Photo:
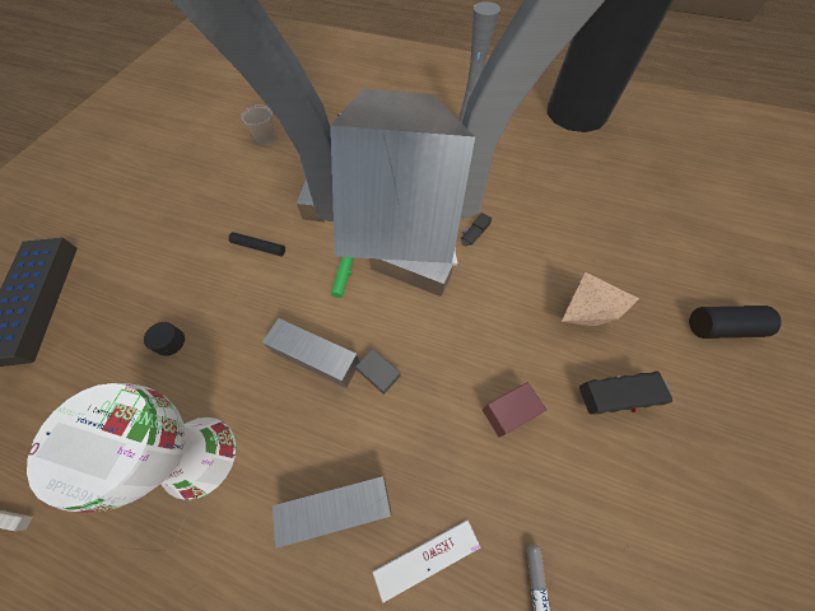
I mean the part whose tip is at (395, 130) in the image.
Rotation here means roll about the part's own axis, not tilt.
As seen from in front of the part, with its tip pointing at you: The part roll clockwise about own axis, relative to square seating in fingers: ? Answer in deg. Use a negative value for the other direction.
-6
